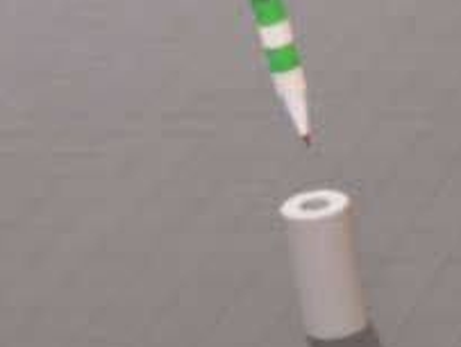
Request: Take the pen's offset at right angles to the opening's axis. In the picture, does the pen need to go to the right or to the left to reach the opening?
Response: It needs to go to the left.
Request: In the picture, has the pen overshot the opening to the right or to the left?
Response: It has overshot to the right.
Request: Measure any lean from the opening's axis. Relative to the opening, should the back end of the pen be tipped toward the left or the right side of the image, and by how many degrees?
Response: Toward the right side, 5.5 degrees
